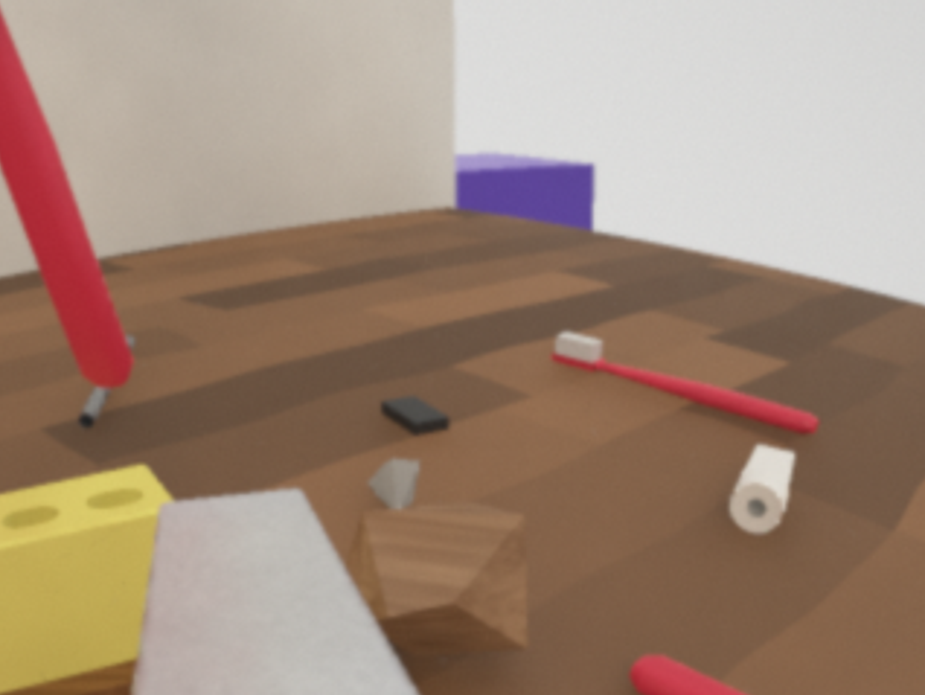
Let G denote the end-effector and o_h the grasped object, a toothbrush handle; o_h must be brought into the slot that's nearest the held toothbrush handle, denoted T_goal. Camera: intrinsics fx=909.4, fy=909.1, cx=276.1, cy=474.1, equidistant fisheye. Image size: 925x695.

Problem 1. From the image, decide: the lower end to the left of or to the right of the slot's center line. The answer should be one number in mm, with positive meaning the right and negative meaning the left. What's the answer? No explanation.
3

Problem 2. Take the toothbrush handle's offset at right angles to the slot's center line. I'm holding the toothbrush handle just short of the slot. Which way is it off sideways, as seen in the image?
Right.

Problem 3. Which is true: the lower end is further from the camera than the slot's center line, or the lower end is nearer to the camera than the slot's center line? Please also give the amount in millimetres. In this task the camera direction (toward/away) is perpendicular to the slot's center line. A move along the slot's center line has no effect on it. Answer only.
Further, 1 mm

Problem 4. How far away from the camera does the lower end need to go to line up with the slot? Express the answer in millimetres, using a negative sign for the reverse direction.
-1

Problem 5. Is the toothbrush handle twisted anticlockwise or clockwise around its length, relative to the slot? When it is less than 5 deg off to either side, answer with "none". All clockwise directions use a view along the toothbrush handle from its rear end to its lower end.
Clockwise

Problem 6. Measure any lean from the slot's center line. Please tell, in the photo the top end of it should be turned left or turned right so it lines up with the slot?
right

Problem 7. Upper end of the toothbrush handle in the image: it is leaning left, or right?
left

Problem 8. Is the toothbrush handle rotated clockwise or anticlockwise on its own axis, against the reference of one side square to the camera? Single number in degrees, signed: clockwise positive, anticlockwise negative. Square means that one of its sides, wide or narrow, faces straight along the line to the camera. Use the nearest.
27

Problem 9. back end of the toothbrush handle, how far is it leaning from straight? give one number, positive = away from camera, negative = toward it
-14°

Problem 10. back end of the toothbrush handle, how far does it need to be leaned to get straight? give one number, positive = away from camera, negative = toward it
+14°

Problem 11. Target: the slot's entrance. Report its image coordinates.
[114, 498]

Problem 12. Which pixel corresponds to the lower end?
[113, 381]

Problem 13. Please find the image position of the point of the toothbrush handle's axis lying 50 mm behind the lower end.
[35, 176]

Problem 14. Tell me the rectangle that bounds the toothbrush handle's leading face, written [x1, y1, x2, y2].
[97, 374, 128, 388]

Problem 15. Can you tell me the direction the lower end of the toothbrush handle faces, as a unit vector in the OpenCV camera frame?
[0.21, 0.74, 0.64]

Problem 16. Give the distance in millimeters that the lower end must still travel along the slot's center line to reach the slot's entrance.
28 mm

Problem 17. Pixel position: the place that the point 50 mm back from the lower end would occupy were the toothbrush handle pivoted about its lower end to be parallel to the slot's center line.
[92, 152]

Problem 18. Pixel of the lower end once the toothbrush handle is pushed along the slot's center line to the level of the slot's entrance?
[125, 496]
